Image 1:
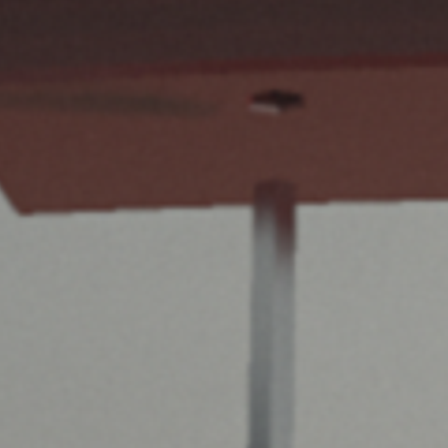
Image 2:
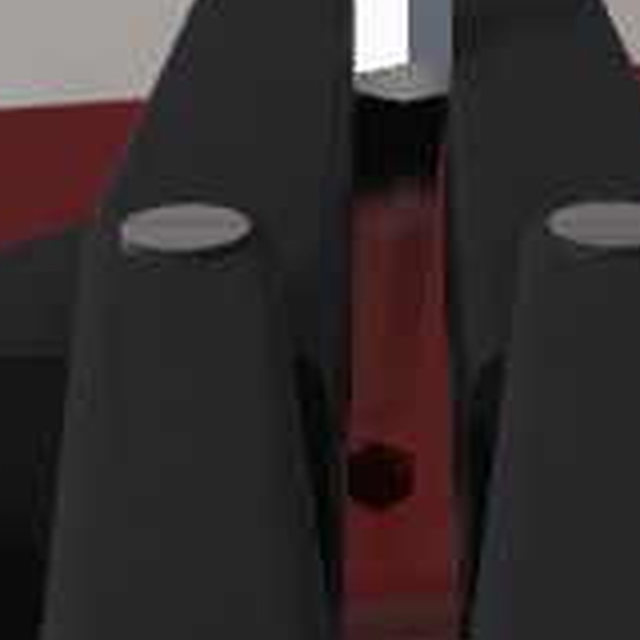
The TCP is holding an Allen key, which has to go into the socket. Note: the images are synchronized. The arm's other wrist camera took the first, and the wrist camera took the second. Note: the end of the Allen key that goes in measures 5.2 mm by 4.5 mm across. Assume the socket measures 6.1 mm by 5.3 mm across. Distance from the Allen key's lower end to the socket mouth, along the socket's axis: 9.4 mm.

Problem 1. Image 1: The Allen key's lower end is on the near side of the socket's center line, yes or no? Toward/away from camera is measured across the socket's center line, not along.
No
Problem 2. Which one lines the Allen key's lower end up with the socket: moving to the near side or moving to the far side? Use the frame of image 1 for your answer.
Near side
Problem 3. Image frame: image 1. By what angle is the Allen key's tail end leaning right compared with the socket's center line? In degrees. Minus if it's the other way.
-1
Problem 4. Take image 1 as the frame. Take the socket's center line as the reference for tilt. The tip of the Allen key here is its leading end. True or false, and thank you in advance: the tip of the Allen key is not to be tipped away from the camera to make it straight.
True
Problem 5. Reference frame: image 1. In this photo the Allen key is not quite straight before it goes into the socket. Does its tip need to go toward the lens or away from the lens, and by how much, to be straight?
Toward the lens, 16°
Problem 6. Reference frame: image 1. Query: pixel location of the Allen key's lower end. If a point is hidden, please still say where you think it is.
x=274, y=189
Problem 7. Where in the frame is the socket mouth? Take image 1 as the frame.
x=275, y=101
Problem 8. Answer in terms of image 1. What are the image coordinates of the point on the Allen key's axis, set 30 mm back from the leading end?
x=270, y=444
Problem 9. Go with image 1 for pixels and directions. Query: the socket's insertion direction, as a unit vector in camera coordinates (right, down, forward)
[-0.01, -0.99, 0.13]
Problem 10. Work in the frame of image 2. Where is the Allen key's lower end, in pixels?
x=380, y=393
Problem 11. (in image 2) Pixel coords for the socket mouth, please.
x=379, y=472
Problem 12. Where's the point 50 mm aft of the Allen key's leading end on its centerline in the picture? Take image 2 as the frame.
x=395, y=166
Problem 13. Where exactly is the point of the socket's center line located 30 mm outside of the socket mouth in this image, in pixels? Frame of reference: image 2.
x=376, y=253
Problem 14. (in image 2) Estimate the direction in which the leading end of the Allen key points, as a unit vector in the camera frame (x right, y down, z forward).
[-0.04, 0.43, 0.90]
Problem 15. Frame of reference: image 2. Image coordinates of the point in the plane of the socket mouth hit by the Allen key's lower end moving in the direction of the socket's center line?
x=381, y=457
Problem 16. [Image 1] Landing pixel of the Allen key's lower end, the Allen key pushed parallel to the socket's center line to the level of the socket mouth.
x=274, y=106
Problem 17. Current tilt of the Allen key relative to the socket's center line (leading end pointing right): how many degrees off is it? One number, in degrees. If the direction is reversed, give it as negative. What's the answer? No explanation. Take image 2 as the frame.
-1
